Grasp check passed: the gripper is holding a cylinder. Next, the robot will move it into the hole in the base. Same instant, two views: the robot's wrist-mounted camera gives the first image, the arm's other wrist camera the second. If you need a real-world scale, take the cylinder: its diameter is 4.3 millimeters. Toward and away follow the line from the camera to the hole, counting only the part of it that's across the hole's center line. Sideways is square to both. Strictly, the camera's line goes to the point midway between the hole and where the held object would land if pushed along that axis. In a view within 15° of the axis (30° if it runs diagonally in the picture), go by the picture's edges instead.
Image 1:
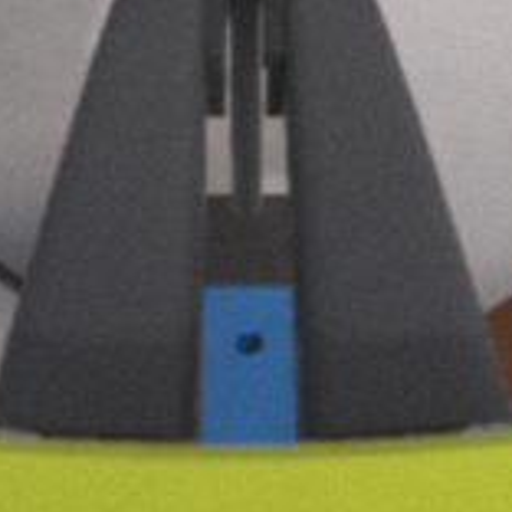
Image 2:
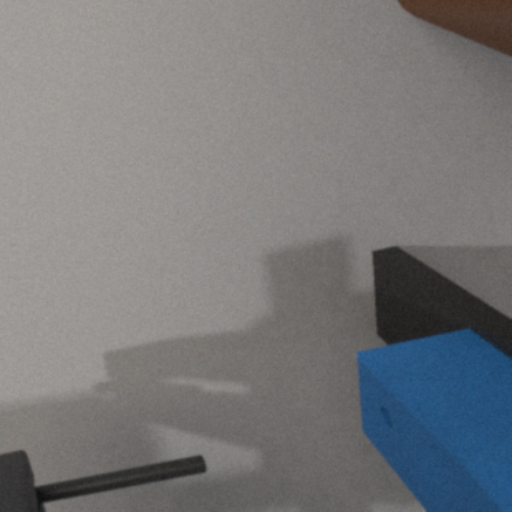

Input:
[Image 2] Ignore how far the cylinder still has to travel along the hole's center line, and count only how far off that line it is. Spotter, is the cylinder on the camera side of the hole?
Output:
Yes
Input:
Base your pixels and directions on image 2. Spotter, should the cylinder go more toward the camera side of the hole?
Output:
No
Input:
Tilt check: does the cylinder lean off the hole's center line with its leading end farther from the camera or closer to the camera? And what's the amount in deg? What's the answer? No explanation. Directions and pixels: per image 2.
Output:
0°
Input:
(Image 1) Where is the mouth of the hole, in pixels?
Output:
[248, 343]
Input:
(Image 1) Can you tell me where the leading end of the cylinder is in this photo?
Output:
[247, 210]
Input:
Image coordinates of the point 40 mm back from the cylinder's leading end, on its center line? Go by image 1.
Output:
[244, 22]
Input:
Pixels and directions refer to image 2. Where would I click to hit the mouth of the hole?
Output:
[386, 417]
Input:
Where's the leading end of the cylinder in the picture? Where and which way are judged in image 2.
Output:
[204, 463]
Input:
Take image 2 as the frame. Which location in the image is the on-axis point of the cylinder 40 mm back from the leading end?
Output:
[47, 493]
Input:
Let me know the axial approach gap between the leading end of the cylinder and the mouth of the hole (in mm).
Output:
44.8 mm
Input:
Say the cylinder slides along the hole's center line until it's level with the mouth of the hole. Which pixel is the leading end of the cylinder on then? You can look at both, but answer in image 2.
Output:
[394, 427]
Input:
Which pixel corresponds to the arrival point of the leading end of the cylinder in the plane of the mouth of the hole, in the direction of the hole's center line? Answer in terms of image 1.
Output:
[249, 359]
